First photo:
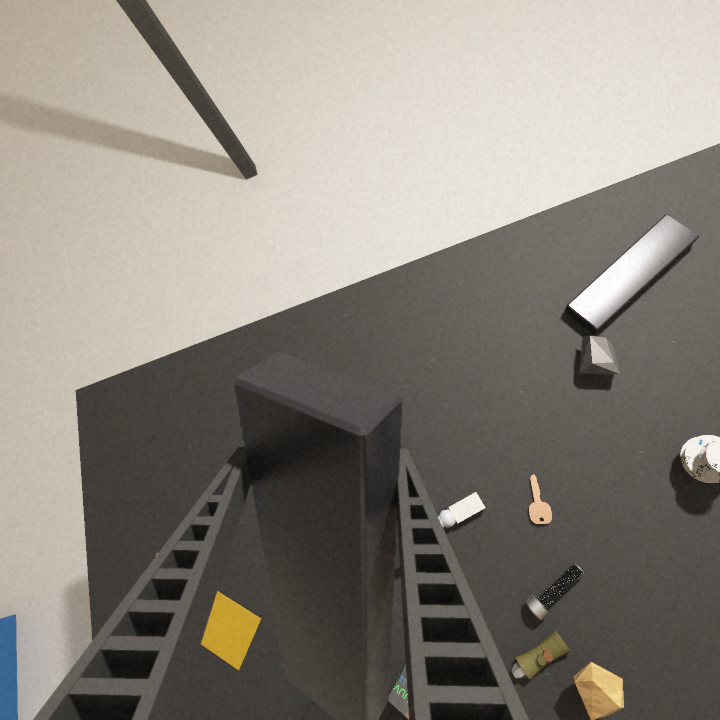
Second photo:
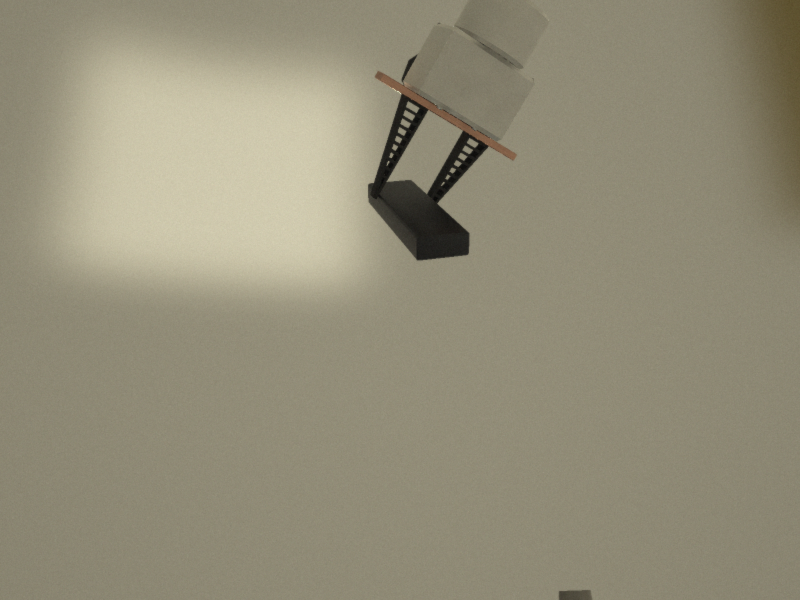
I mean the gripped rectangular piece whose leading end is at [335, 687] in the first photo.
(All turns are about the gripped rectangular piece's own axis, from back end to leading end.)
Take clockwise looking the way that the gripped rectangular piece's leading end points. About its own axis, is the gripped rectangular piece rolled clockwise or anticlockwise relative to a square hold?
Clockwise
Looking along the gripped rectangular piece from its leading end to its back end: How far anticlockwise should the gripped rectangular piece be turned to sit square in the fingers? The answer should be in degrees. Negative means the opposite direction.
-32
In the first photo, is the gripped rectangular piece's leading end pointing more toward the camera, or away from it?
Away
